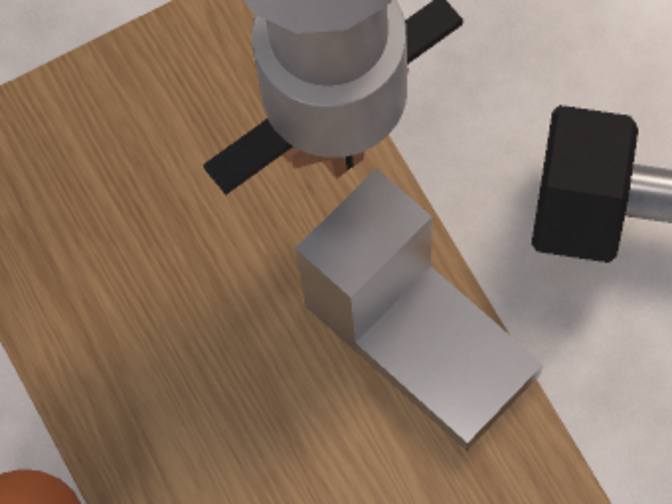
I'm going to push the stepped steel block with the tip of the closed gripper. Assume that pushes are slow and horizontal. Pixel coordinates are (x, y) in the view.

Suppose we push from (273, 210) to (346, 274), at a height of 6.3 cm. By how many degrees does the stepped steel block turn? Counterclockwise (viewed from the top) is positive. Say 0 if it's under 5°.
10
